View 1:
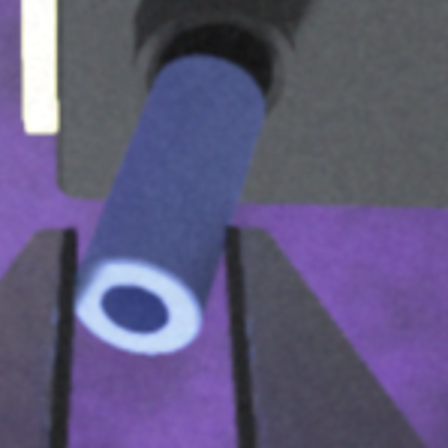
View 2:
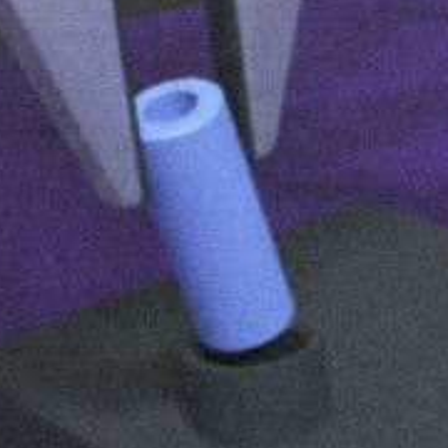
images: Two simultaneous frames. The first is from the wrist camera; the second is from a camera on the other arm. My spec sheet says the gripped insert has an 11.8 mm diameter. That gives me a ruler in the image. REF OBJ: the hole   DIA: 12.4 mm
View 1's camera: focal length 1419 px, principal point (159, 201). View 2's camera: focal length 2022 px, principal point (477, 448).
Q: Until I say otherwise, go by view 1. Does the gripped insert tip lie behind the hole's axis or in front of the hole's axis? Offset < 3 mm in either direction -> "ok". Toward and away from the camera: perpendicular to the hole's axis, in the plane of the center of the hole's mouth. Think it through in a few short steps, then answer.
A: View 1: tip at (208, 102), hole at (215, 79)
View 2: tip at (245, 318), hole at (252, 339)
Let g be the gap along the axis, d the offset away from view 1's camera, and s the offset to the right in view 1
s ≈ -0.9 mm
In view 1 it looks 2.3 mm out along the axis: 0.56 g + 0.83 d = 2.3
In view 2 it looks 2.6 mm out along the axis: 0.91 g - 0.31 d + 0.26 s = 2.6
Solving: g = 3.3 mm, d = 0.5 mm
So: ok
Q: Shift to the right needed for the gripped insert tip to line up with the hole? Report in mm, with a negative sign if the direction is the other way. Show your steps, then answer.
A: Tip at (208, 102), hole at (215, 79)
Gap along the axis ≈ 3.3 mm
Pushed straight in, it lands at (207, 84)
Its miss has a component of 8.9 px to the left
Scale that way ≈ 9.59 px/mm
Offset = 8.9 / 9.59 = 0.9 mm
So: 0.9
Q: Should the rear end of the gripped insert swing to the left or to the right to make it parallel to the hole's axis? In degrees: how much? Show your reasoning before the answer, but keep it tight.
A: Tip at (208, 102)
20 mm back along its center line: (161, 234)
If it were straight, that would be at (215, 227)
The difference has a component of 55.2 px to the left
At about 10.85 px/mm, that's 55.2 / 10.85 = 5.1 mm
Its rear end leans asin(5.1 / 20) = 15° that way, so its tip points to the right
So: right, 15°
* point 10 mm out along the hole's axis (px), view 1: (219, 136)
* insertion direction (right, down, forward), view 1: [-0.01, -0.63, 0.78]
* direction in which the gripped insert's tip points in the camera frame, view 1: [0.24, -0.66, 0.71]
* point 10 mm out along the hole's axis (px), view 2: (240, 262)
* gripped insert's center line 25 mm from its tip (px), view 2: (182, 142)
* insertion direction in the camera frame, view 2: [0.08, 0.88, 0.47]
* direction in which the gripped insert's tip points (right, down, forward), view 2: [0.20, 0.73, 0.65]
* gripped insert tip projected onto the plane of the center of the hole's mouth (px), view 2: (249, 343)
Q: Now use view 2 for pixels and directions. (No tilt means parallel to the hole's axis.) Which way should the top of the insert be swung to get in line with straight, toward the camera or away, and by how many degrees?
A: Away from the camera, 12°
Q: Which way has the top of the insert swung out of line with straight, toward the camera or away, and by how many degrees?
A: Toward the camera, 12°
